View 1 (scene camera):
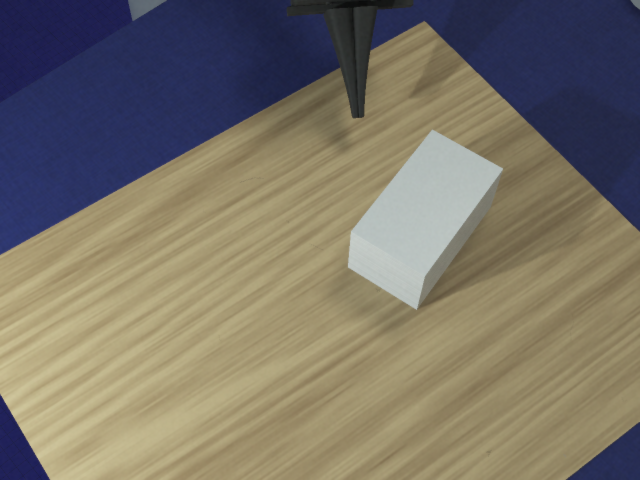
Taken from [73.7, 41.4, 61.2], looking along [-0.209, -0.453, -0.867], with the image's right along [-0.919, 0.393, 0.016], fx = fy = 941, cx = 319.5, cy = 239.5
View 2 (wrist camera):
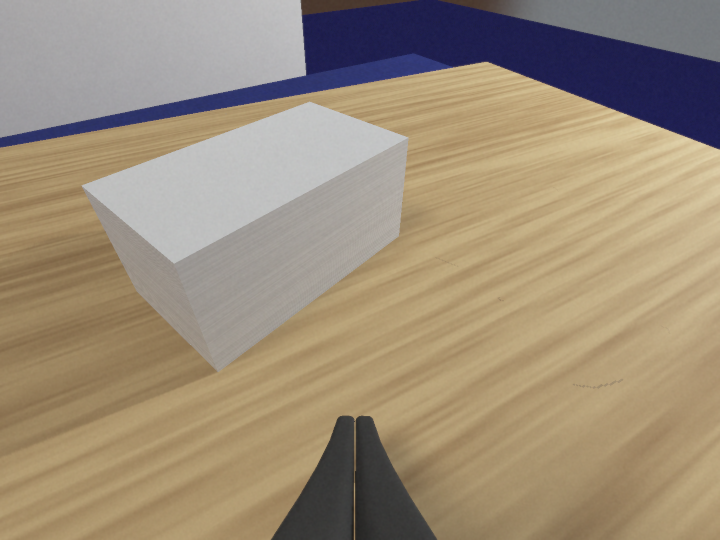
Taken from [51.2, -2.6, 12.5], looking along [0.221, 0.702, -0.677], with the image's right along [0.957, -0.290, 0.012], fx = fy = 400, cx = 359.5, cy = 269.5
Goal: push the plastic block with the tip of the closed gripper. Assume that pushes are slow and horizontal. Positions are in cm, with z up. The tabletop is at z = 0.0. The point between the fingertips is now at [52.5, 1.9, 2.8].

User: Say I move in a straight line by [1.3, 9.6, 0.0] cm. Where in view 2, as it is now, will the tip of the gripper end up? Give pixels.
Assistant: [321, 211]

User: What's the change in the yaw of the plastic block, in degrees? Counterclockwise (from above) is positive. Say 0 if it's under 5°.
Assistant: 18

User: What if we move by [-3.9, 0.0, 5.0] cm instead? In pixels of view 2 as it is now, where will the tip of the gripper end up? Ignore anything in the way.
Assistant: [94, 341]

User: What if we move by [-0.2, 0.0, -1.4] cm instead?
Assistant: [346, 456]
